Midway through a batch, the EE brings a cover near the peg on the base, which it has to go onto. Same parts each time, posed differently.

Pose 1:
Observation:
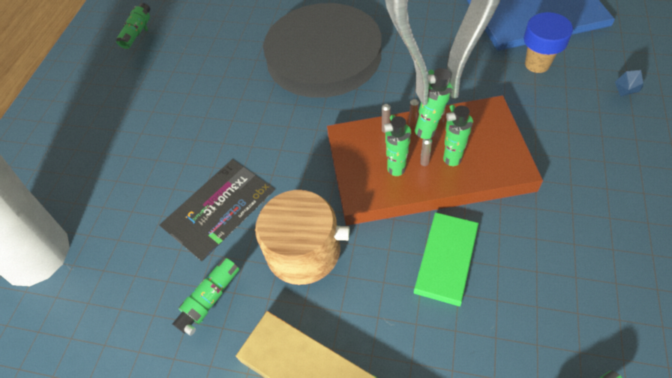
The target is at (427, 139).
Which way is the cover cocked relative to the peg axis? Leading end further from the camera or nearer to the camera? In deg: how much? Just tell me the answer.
Nearer, 2.9 degrees

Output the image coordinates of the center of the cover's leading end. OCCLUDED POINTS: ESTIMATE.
(424, 131)

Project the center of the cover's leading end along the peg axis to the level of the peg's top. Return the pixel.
(424, 137)

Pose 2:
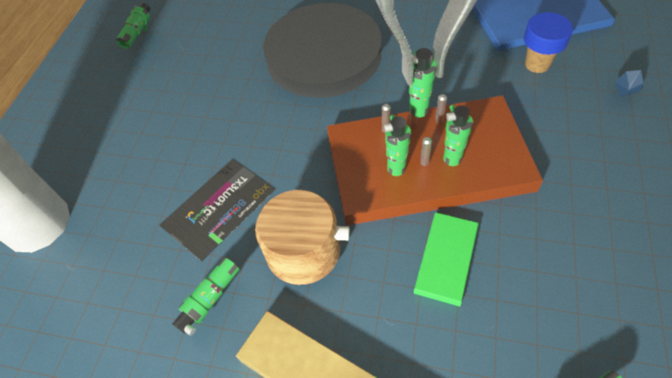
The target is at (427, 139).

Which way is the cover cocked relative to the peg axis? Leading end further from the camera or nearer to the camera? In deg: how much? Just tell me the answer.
0.0 degrees

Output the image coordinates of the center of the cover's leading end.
(418, 110)

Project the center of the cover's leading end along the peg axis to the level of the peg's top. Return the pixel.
(418, 114)

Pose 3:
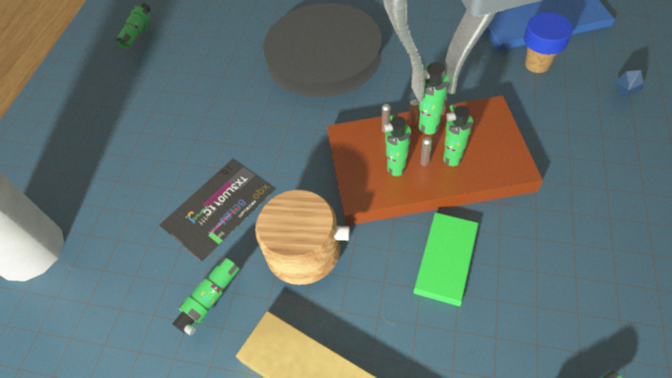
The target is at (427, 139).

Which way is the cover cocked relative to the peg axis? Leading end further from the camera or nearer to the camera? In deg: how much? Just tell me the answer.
0.0 degrees

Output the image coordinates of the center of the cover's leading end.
(429, 126)

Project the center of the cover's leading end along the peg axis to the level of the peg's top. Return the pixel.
(427, 139)

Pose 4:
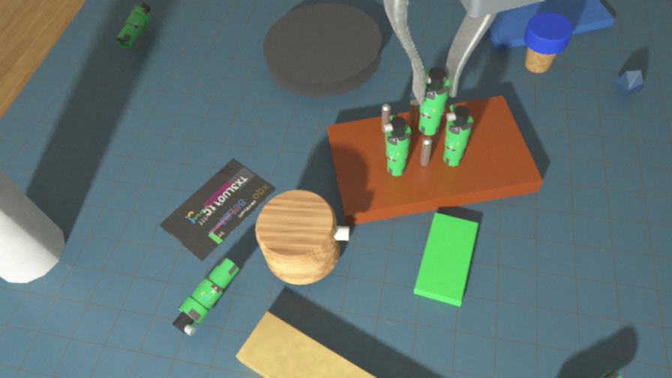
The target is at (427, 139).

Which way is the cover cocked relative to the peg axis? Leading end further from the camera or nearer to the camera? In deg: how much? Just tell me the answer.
Further, 2.8 degrees

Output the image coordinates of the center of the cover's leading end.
(428, 127)

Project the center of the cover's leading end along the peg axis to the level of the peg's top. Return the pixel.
(427, 137)

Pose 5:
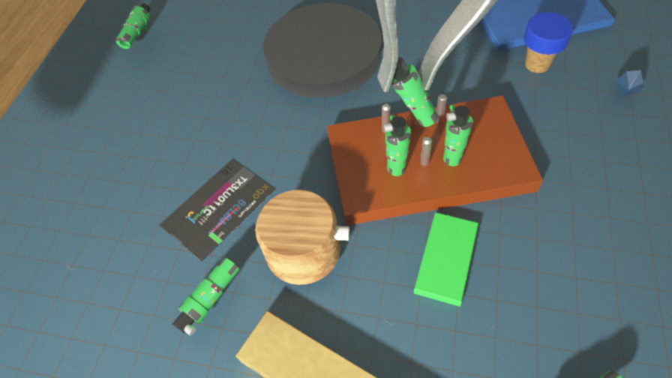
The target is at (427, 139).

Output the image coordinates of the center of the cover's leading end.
(428, 118)

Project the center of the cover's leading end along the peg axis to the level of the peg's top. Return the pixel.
(426, 137)

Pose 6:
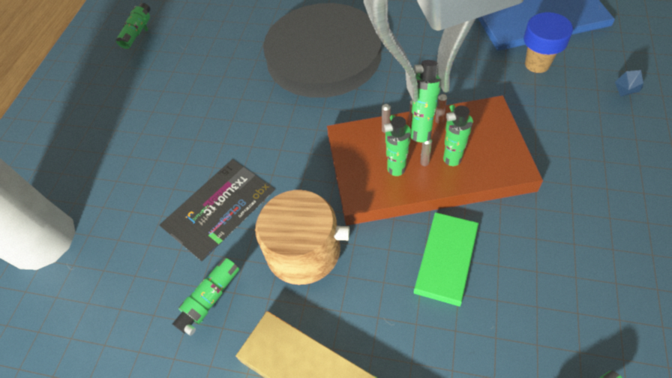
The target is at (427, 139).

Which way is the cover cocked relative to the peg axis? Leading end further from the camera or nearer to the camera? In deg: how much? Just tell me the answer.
Nearer, 21.4 degrees

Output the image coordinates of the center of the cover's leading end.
(420, 137)

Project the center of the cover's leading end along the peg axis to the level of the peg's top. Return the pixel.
(419, 145)

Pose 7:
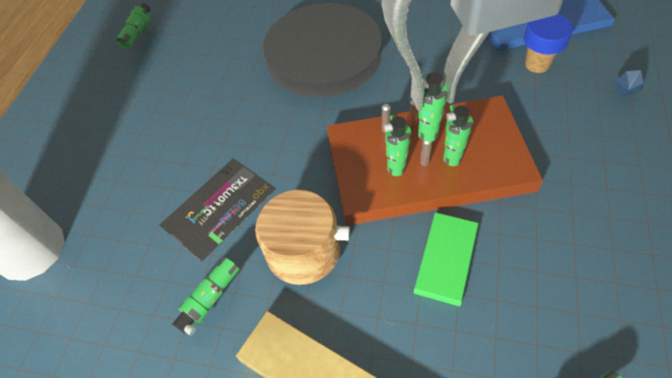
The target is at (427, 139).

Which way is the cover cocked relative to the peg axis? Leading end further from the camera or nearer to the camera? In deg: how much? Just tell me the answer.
Nearer, 0.3 degrees

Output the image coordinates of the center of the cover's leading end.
(428, 134)

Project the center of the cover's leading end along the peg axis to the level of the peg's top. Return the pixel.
(427, 139)

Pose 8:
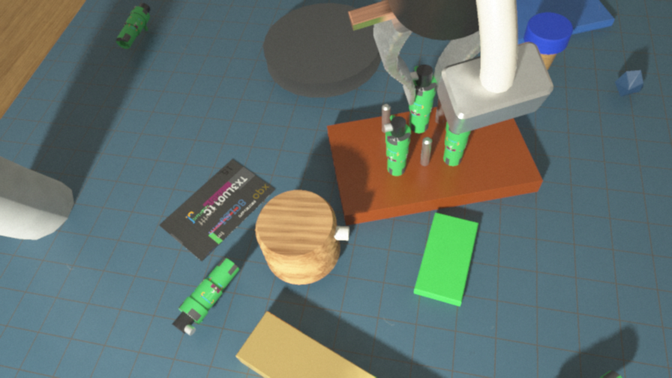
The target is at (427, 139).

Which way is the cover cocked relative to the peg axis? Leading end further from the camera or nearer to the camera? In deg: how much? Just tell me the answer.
Nearer, 0.3 degrees

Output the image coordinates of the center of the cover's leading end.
(418, 125)

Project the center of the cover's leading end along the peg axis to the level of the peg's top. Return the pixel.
(418, 128)
